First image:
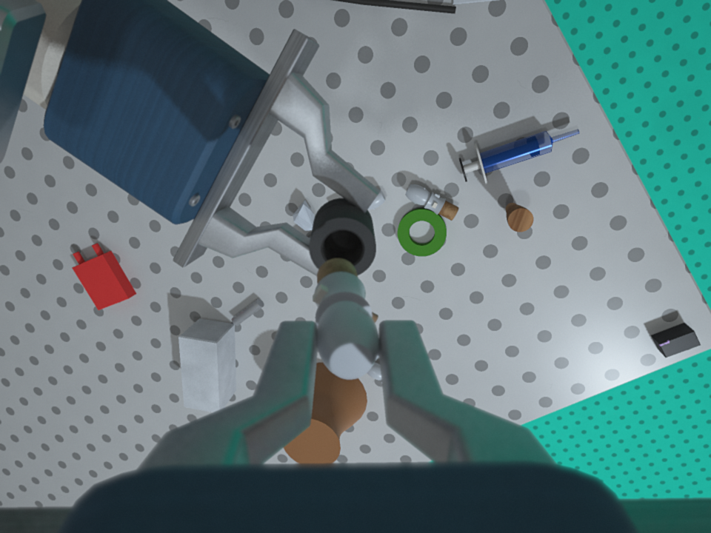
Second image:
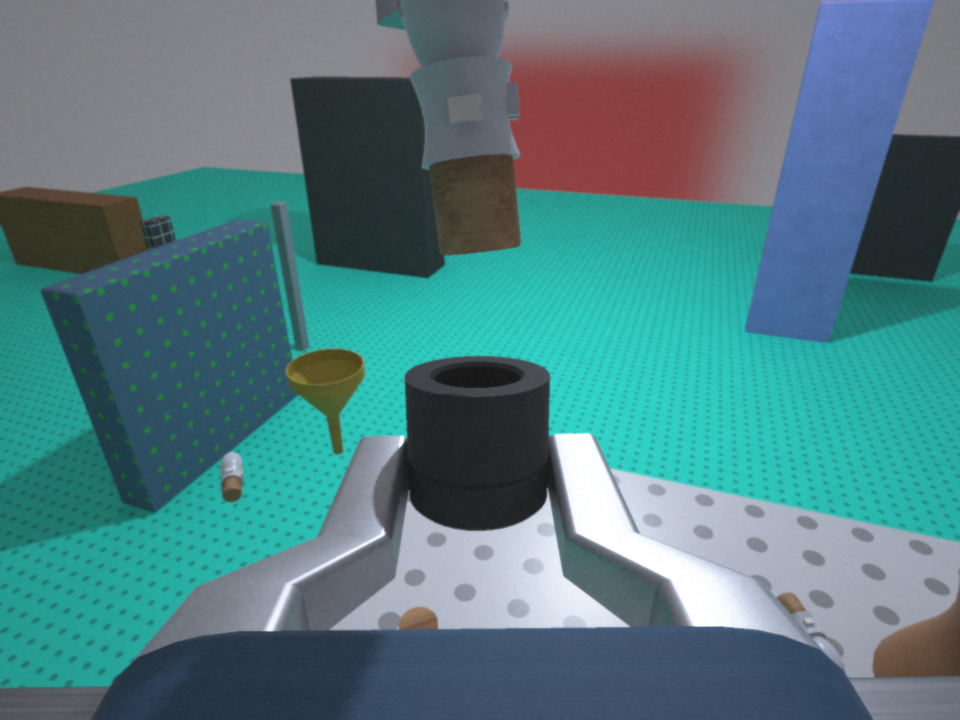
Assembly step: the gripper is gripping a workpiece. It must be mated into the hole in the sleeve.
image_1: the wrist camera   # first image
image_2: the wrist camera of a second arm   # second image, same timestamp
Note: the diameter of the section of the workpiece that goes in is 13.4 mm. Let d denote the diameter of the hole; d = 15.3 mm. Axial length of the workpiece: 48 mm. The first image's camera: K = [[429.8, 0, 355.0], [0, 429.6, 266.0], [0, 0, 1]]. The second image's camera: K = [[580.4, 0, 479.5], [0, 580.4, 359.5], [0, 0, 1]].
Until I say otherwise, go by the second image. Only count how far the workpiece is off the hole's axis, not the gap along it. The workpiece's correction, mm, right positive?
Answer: -0.8 mm
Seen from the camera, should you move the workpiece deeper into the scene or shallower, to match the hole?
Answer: Deeper
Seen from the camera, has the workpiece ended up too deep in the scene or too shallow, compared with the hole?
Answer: Too shallow
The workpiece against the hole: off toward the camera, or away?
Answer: toward the camera
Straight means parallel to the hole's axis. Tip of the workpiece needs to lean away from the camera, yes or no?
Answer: Yes
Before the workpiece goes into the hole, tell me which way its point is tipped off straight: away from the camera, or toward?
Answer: Toward
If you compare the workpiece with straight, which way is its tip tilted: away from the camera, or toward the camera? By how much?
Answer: Toward the camera, 2 degrees
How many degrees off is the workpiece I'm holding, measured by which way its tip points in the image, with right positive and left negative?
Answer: 6°
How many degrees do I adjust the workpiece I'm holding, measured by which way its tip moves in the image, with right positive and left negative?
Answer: -6°
